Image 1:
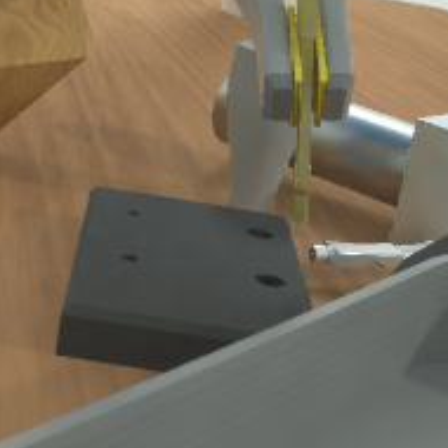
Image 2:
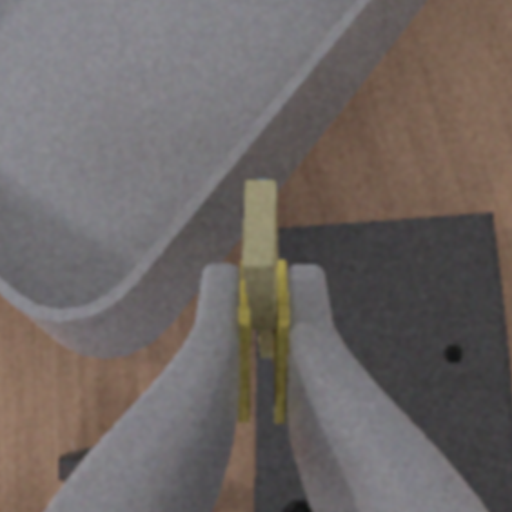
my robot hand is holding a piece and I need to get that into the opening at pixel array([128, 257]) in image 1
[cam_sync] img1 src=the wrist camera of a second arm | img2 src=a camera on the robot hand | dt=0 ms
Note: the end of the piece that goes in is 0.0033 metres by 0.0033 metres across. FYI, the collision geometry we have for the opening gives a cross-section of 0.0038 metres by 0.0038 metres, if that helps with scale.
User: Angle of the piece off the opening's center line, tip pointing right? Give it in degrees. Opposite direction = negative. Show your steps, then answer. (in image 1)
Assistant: Tip at x=300, y=220
30 mm back along its center line: x=305, y=77
If it were straight, that would be at x=327, y=81
The difference has a component of 21.7 px left
At about 4.9 px/mm, that's 21.7 / 4.9 = 4.4 mm
Its tail end leans asin(4.4 / 30) = 8° that way, so its tip points right
Final answer: +8
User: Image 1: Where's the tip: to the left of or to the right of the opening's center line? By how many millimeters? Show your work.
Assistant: Tip at x=300, y=220, opening at x=128, y=257
Gap along the axis ≈ 13.9 mm
Pushed straight in, it lands at x=287, y=281
Its miss has a component of 160.2 px right
Scale that way ≈ 4.69 px/mm
Offset = 160.2 / 4.69 = 34.2 mm
Final answer: 34.2 mm right
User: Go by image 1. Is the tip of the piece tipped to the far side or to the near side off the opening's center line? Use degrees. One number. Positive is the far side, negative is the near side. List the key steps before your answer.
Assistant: If it were straight, the piece would be seen about 73° from end-on
It's seen about 77° from end-on
Its tail end leans 77 - 73 = 4° to the far side, so its tip points to the near side
Final answer: -4
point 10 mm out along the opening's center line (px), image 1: x=135, y=213
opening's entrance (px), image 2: x=453, y=353
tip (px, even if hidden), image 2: x=268, y=348
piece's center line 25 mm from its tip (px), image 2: x=266, y=315
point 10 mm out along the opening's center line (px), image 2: x=456, y=338
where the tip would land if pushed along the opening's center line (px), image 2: x=279, y=368
